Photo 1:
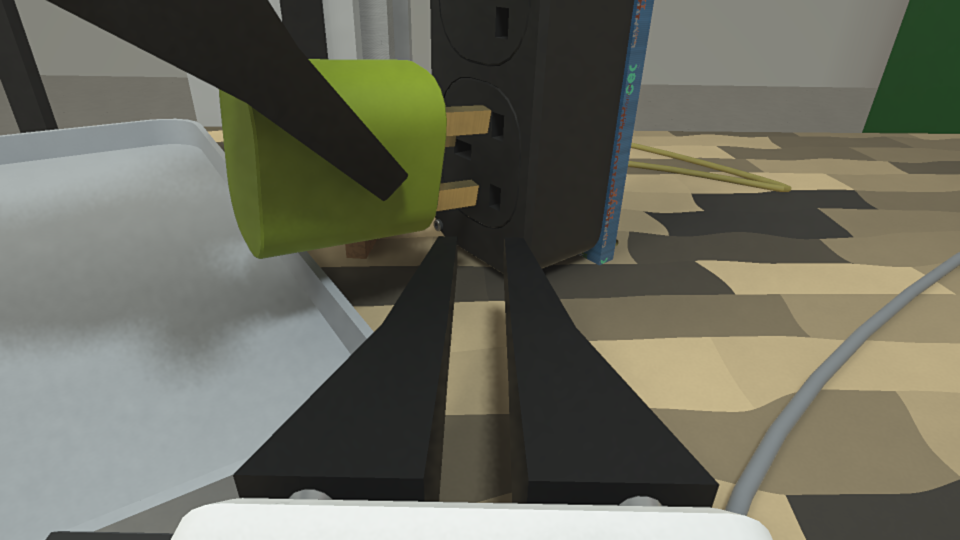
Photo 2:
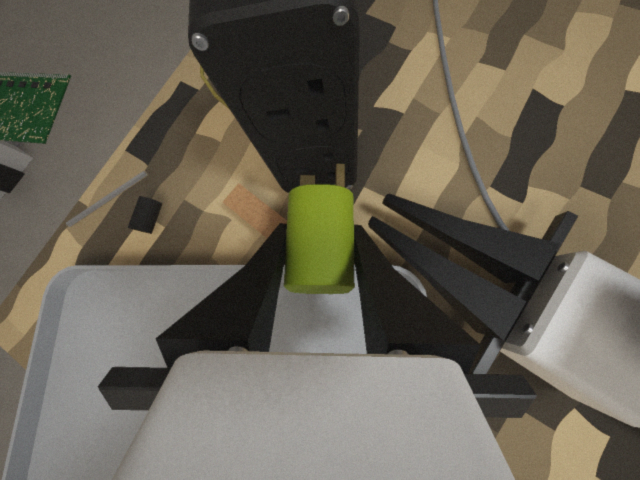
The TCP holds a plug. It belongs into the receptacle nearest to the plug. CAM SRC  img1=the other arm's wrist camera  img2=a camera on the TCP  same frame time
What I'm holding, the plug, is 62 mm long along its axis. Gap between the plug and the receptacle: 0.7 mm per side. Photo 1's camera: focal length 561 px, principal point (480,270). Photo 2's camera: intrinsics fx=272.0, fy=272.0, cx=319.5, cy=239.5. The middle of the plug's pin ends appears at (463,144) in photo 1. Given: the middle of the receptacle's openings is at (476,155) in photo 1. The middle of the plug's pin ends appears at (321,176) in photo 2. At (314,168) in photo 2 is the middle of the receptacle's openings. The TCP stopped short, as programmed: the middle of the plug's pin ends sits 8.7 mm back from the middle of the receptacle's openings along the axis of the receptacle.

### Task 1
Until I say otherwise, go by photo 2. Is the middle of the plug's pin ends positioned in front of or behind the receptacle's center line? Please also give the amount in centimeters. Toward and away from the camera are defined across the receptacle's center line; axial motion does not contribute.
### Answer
in front, 0.64 cm

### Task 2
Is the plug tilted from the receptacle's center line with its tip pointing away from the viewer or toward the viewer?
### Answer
away

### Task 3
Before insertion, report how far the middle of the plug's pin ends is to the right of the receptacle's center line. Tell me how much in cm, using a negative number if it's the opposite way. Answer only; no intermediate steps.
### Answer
+0.37

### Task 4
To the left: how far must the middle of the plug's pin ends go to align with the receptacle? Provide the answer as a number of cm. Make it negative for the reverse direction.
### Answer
+0.37

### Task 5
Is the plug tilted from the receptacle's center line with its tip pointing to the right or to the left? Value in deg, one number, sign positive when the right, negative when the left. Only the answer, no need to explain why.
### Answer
+5

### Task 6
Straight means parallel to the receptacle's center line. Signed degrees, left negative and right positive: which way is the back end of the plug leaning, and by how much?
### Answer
-5°

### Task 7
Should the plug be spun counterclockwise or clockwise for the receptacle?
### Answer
Counterclockwise

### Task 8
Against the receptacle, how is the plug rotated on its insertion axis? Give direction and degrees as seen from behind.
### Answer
Clockwise 8°
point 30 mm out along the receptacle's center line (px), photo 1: (393,173)
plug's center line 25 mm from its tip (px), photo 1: (384,151)
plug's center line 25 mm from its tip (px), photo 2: (320,219)
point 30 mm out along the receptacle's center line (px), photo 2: (317,217)
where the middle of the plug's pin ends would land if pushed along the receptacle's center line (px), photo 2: (320,162)
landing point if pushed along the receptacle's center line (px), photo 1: (486,139)

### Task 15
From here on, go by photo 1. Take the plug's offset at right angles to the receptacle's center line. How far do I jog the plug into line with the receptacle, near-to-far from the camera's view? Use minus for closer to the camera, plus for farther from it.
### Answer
+6.2 mm

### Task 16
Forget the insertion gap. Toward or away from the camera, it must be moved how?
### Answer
Away from the camera
